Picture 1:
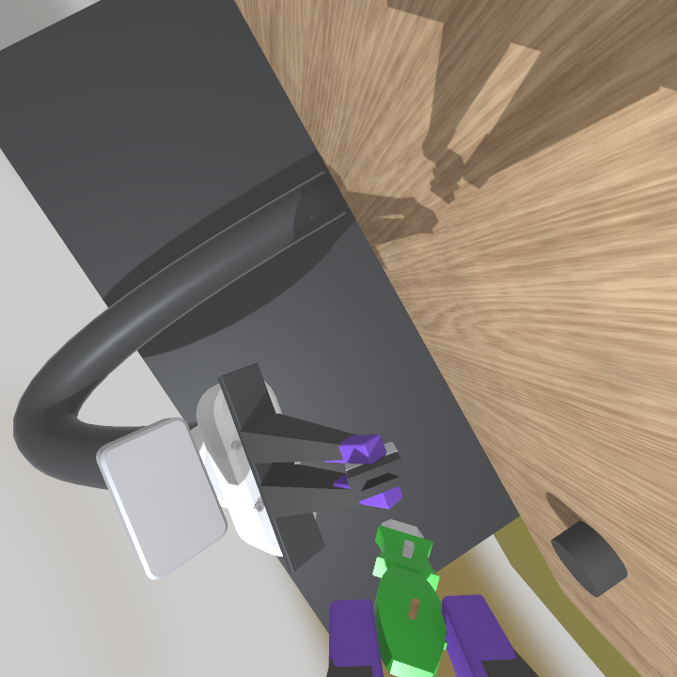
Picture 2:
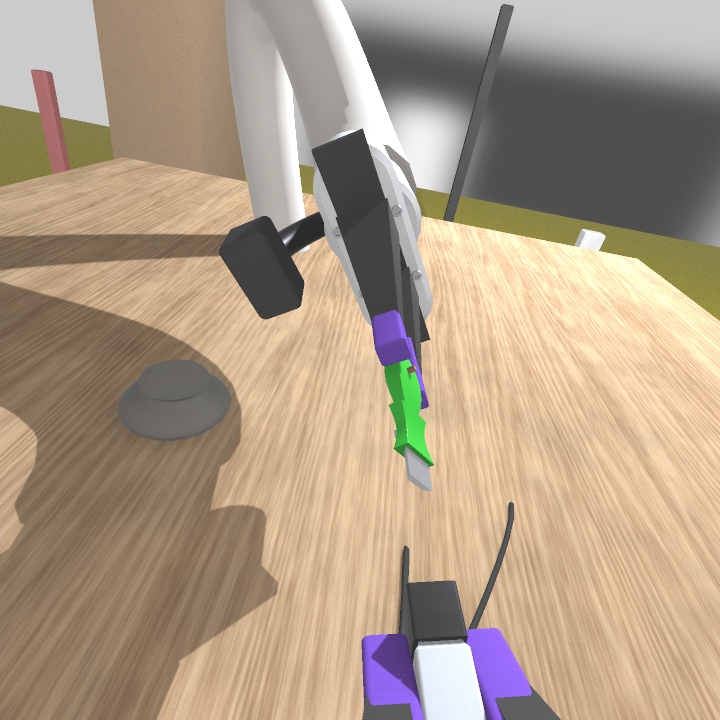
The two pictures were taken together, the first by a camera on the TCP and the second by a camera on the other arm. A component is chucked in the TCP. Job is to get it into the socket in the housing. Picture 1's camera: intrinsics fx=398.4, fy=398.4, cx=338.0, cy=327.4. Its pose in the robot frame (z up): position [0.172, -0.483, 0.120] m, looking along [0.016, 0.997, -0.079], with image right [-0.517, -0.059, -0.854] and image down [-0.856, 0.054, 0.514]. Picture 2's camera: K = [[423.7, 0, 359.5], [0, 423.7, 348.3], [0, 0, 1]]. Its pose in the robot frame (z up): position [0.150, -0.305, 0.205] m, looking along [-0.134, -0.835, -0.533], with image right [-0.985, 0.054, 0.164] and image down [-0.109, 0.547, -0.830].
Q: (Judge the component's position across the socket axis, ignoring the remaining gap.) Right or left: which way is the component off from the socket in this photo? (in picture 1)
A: It's off to the right.

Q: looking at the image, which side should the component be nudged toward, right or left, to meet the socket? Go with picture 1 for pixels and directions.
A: left

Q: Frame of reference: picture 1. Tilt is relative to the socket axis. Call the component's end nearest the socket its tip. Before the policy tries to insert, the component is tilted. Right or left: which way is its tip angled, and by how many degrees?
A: Right, 9 degrees

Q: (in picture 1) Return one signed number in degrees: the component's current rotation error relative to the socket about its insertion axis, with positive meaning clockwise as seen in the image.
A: 34

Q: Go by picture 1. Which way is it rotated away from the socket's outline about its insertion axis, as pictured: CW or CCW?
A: CW

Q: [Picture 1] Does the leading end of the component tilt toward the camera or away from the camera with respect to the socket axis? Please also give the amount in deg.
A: 0°

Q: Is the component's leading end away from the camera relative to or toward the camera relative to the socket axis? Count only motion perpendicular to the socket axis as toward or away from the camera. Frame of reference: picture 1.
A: Away

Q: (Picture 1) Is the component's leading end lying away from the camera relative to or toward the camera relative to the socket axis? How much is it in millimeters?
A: Away, 3 mm
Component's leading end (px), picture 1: (402, 525)
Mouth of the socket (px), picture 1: (378, 480)
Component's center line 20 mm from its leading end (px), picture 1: (405, 572)
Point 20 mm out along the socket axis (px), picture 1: (386, 504)
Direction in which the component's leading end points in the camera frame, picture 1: [0.13, -0.03, 0.99]
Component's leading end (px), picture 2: (418, 484)
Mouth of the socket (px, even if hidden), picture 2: (426, 607)
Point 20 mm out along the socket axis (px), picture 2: (411, 511)
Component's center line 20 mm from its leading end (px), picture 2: (408, 417)
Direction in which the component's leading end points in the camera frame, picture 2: [0.04, 0.71, -0.70]
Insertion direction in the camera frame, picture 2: [0.05, 0.59, -0.81]
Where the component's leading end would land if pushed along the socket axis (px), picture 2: (442, 612)
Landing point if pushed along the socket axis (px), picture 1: (388, 486)

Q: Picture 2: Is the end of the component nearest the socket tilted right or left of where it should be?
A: left

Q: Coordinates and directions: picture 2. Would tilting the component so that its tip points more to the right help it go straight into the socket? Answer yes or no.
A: yes
